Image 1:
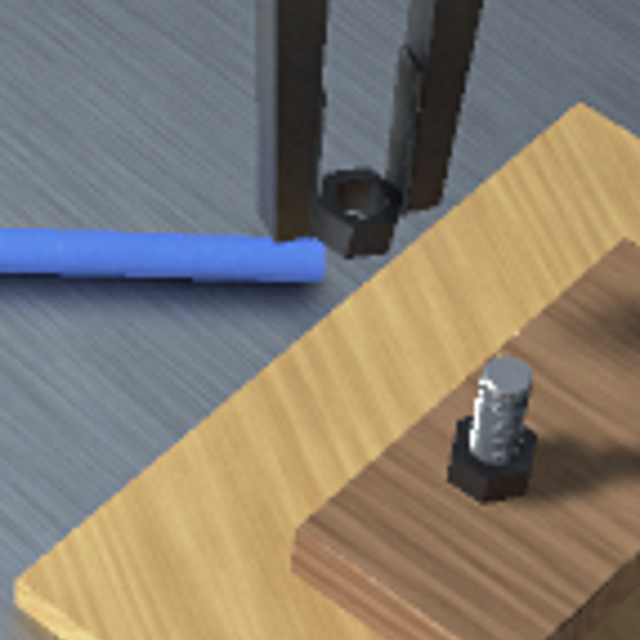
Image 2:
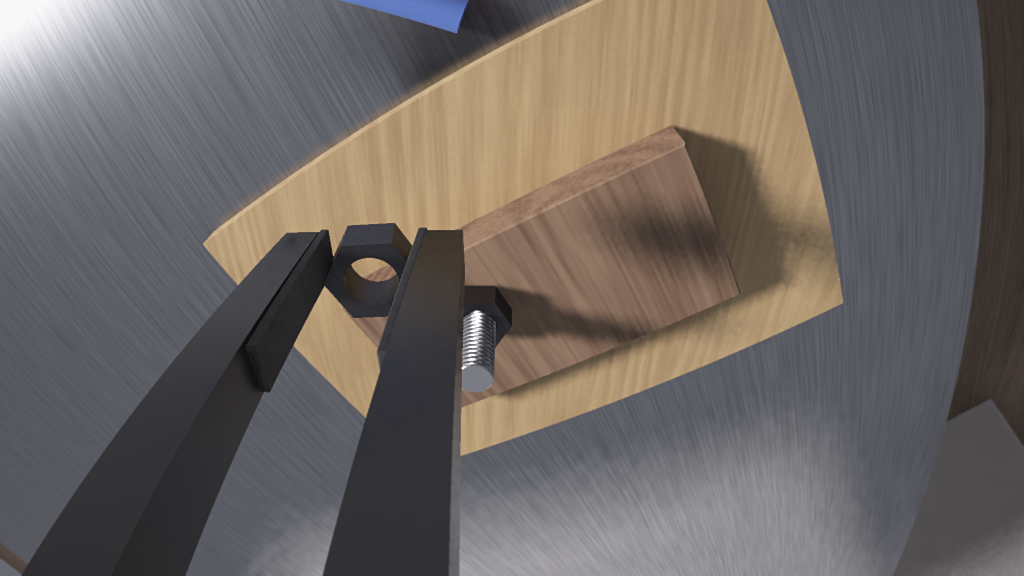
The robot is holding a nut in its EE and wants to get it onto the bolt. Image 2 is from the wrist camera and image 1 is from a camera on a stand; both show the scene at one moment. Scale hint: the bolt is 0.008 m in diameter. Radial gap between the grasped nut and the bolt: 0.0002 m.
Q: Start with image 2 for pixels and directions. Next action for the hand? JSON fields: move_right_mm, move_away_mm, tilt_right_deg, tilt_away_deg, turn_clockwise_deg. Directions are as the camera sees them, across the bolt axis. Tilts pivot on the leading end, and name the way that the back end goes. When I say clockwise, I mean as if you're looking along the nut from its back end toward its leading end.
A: {"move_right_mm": 21.1, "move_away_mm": 26.9, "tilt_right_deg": -6, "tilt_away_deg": 3, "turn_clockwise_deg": 0}
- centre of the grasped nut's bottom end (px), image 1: (352, 229)
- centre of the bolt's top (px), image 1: (508, 374)
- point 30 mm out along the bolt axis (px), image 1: (534, 240)
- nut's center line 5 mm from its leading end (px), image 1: (358, 206)
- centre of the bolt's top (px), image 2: (474, 379)
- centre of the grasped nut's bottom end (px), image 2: (375, 259)
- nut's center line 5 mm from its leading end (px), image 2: (372, 275)
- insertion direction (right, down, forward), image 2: [0.00, -0.57, 0.82]
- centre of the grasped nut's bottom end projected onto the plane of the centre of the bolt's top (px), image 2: (382, 243)
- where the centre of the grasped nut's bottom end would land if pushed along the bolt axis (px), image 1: (349, 251)
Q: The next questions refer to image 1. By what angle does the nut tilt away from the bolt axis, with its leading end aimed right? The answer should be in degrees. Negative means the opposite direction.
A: -5
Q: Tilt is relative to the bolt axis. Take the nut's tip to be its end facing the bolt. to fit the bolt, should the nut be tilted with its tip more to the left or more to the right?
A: right
